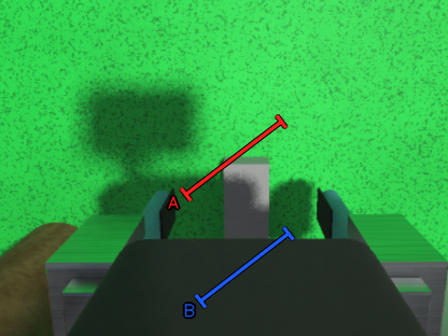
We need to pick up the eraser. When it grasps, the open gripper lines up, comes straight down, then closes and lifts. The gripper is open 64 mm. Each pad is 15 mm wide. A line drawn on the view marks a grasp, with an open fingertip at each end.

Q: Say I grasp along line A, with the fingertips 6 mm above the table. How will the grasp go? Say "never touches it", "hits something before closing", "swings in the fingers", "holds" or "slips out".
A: slips out
